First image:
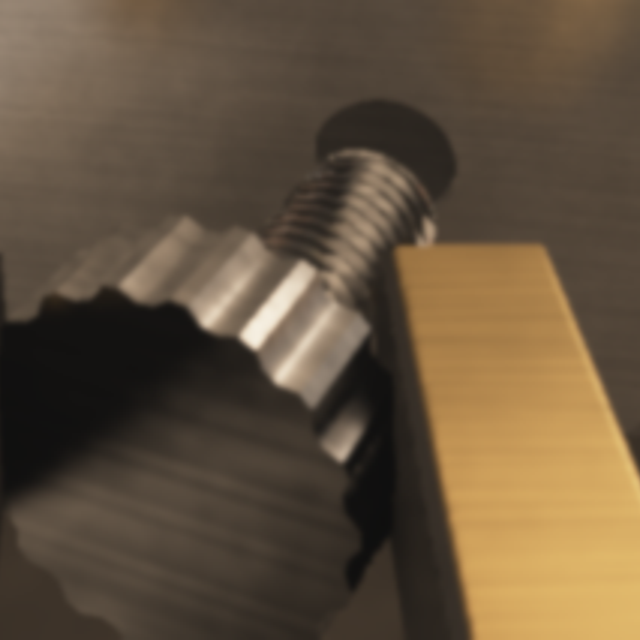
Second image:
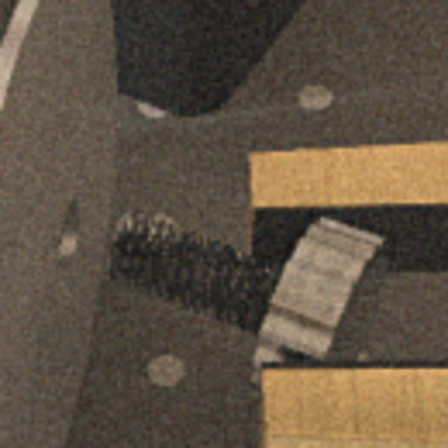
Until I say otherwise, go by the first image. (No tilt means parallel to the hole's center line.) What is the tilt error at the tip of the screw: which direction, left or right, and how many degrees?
Right, 15.1°
